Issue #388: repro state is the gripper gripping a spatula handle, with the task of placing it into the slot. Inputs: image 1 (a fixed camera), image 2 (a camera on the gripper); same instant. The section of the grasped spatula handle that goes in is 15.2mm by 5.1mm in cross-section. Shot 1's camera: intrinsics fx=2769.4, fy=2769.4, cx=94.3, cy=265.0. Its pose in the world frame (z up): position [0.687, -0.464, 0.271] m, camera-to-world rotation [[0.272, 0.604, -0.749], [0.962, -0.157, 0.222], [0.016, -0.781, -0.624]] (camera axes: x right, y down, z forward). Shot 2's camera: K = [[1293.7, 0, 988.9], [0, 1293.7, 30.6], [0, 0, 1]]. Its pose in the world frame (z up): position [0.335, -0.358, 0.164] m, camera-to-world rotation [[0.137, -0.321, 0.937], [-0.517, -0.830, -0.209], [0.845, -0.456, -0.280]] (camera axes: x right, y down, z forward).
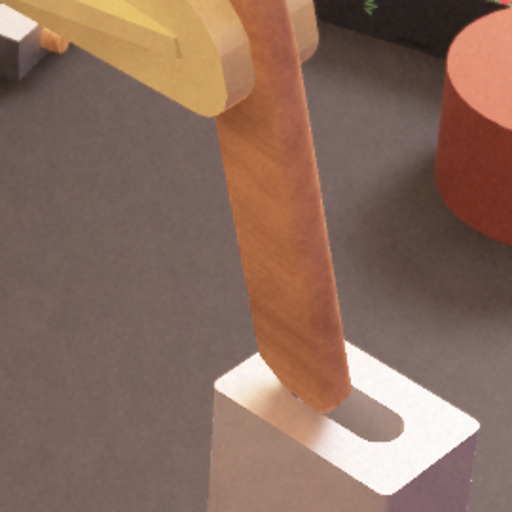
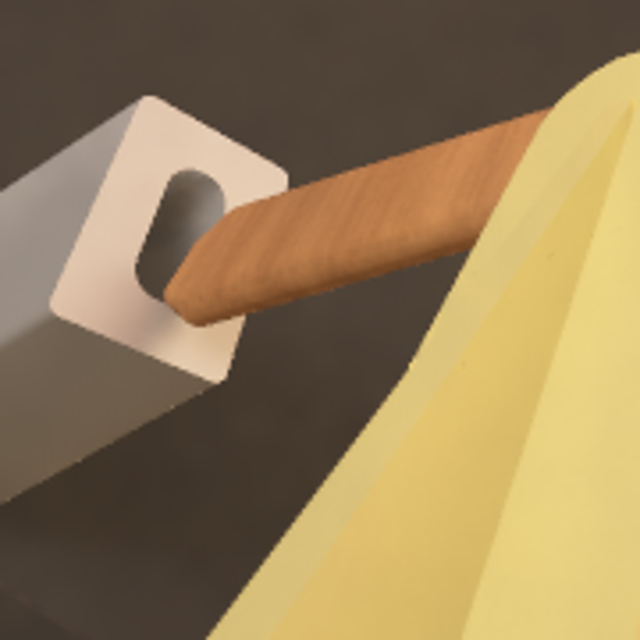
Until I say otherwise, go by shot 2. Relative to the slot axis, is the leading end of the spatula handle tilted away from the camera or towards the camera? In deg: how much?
1 degree towards

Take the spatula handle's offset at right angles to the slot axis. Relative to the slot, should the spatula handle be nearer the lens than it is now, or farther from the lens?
Farther

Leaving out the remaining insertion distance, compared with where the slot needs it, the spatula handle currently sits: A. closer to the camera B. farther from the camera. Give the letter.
A

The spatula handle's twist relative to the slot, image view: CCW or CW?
CW

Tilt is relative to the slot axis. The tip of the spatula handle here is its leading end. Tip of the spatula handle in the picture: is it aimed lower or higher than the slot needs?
higher

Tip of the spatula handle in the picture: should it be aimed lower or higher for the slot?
lower
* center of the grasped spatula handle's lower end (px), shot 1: [308, 391]
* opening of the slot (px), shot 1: [346, 404]
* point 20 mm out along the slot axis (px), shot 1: [358, 280]
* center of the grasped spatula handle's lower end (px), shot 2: [191, 274]
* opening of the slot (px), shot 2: [182, 234]
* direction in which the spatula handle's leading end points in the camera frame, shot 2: [-0.93, 0.28, 0.22]
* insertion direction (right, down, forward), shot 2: [-0.84, 0.46, 0.28]
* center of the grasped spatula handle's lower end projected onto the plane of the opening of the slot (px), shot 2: [187, 276]
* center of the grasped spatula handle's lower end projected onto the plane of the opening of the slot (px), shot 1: [308, 395]

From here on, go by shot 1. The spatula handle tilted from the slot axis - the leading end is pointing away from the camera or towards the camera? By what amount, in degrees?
5 degrees away

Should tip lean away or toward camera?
toward
